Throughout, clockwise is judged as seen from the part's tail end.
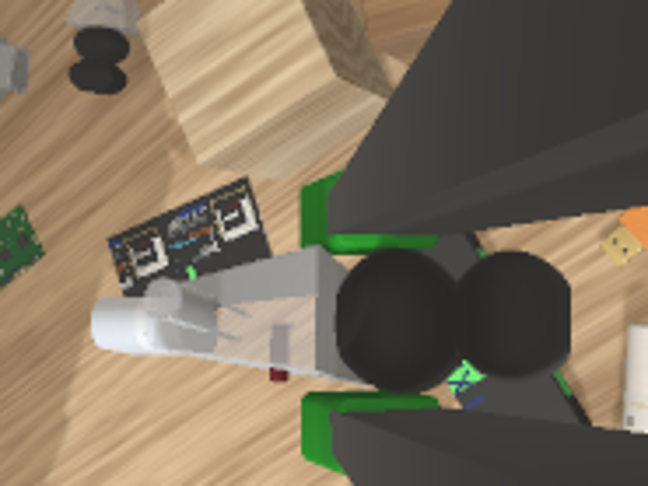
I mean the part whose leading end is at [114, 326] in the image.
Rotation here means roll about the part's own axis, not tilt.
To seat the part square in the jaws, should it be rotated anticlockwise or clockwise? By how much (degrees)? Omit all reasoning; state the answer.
anticlockwise, 7.2 degrees
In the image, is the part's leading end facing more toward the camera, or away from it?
away
